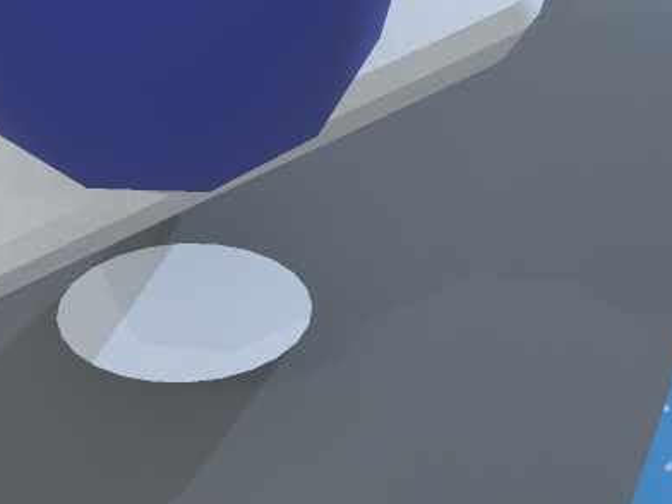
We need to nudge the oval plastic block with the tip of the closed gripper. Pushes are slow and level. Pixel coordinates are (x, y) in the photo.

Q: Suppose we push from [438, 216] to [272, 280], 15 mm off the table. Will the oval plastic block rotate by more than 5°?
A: No.
